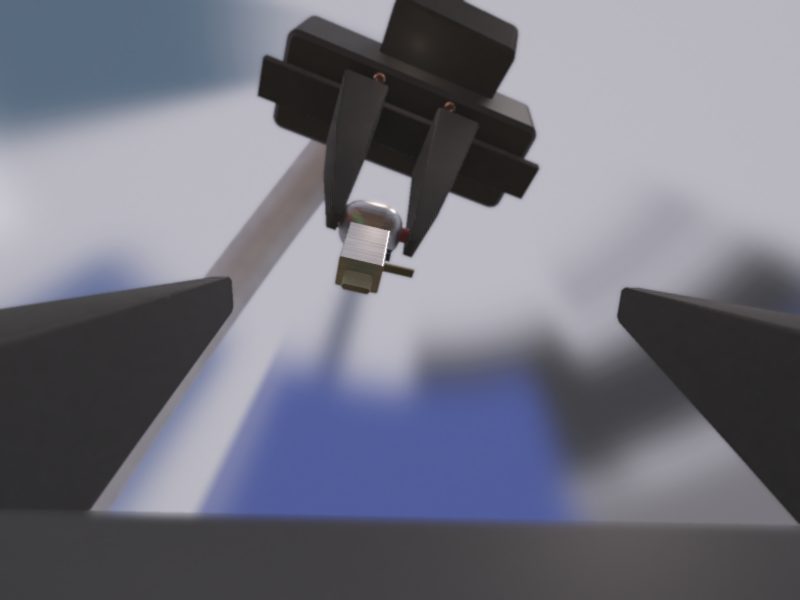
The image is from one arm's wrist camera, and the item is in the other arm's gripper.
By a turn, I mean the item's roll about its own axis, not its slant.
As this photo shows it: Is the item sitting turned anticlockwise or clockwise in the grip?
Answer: anticlockwise
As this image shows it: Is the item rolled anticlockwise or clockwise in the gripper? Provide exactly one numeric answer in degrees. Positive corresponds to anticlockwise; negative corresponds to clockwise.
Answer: 7
